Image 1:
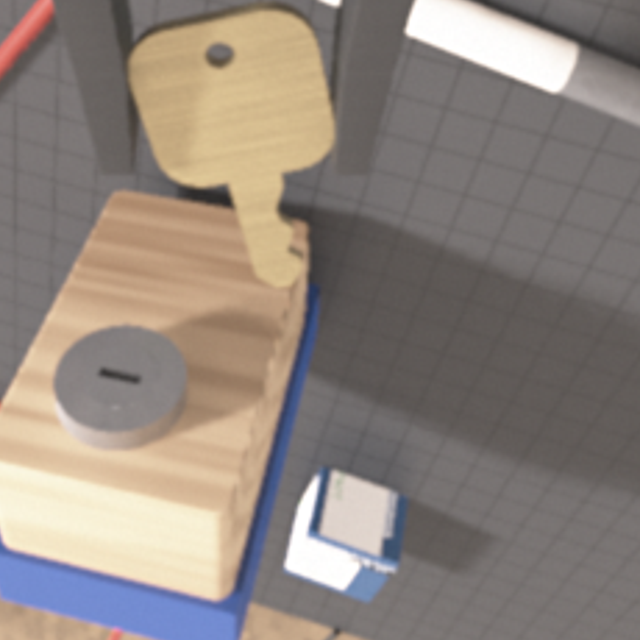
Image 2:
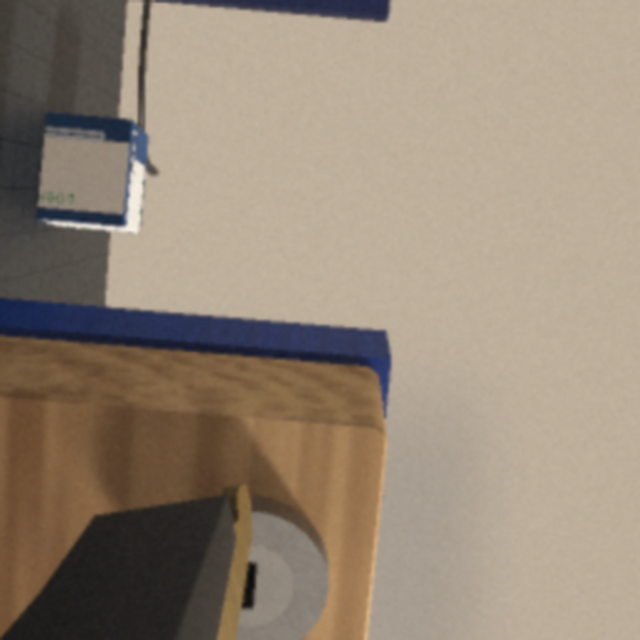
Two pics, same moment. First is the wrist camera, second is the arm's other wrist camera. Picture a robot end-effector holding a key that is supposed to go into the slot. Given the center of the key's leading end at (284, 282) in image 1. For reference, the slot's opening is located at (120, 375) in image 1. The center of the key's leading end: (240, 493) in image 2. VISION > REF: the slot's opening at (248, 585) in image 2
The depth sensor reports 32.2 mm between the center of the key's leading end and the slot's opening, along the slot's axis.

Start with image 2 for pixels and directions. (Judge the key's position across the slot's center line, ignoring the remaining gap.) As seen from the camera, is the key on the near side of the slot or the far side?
near
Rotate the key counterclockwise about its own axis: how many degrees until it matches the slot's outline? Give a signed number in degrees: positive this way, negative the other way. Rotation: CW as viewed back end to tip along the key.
-14.4
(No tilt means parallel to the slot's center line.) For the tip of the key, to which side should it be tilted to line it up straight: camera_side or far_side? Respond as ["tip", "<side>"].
["tip", "far_side"]
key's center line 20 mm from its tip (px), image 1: (257, 182)
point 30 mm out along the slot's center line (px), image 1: (106, 261)
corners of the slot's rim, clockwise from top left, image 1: (101, 367), (142, 375), (138, 384), (97, 376)
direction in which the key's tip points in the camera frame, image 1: [0.23, 0.79, 0.57]
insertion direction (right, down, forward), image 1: [0.00, 0.76, 0.65]
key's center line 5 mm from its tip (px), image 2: (235, 521)
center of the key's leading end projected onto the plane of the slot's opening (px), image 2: (258, 402)
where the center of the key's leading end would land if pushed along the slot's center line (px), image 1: (278, 406)
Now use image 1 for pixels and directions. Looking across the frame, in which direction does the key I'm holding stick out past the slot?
To the right.
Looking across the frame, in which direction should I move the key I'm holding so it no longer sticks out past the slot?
To the left.
